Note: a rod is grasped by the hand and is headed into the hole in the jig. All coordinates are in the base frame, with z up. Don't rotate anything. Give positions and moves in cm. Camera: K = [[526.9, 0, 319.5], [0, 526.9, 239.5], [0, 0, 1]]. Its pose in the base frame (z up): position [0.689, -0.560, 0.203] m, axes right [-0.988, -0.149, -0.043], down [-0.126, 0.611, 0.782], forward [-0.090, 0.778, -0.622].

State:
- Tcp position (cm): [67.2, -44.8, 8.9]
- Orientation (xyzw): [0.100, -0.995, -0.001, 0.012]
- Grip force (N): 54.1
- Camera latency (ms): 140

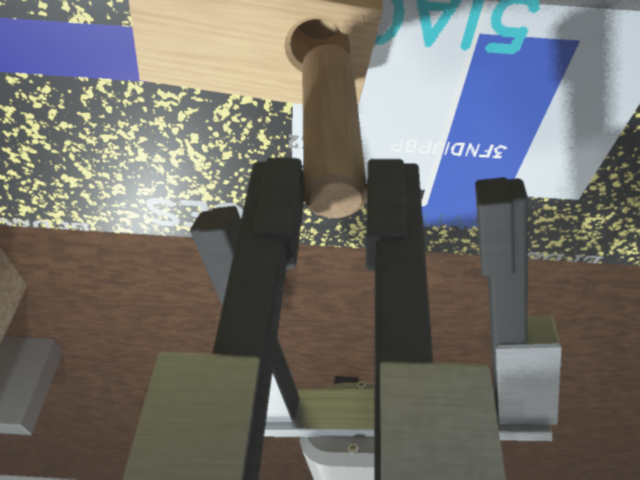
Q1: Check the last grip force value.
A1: 54.1 N
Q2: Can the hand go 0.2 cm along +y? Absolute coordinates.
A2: [67.2, -44.6, 8.9]
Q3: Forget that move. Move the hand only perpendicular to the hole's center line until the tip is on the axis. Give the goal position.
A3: [67.7, -45.4, 8.9]
